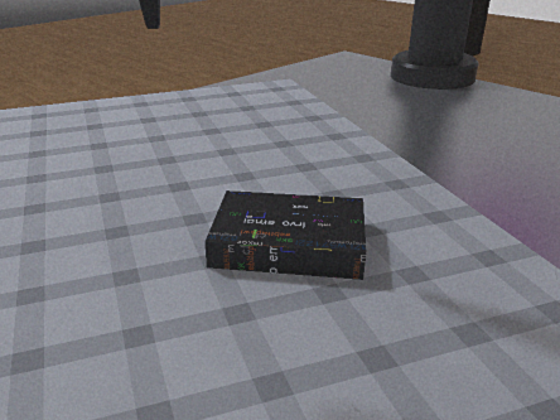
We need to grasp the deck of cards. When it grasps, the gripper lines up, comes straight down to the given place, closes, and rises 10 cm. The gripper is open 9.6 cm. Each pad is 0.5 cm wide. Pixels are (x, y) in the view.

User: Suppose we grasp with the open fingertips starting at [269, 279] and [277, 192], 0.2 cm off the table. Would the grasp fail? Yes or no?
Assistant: No
